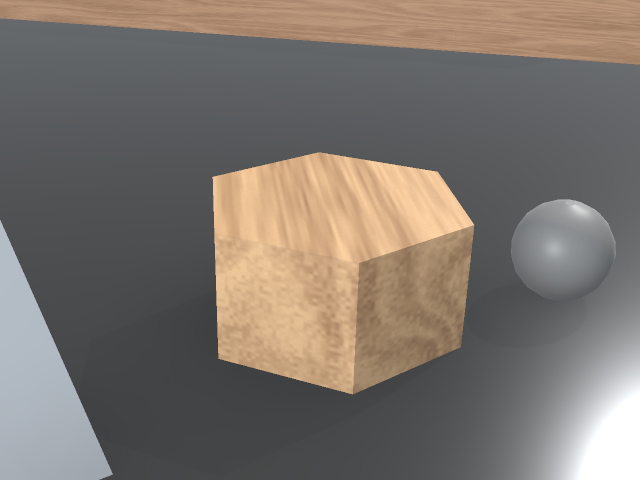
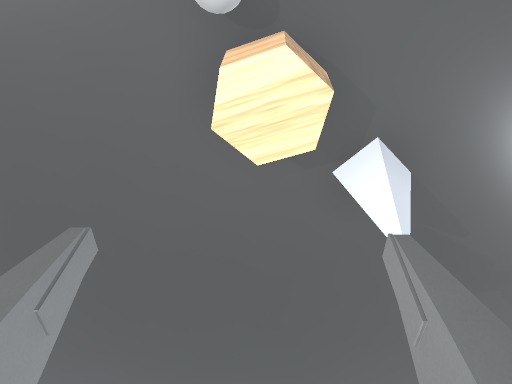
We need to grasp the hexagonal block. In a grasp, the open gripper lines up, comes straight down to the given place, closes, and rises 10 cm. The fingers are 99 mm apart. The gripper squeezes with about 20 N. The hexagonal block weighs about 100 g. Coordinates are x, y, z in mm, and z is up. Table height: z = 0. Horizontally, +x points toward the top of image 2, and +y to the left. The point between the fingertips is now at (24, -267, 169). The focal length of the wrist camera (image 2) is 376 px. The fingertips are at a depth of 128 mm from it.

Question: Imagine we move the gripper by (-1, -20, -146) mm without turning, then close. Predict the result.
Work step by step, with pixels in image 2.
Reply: Open fingertips: (210, 94) and (360, 96)
Their height above the table: 23 mm
Way in: clear.
The fingers overlap it by 16 mm from their tips.
Width at the pads: 73 mm
Once gripped, the pads press on it about 10° from head-on.
Weight: about 100 g
Center of mass: (270, 99), 5 mm horizontally from the middle of where it's gripped
The pads can hold that.
Answer: It's held firmly, and lifts cleanly.
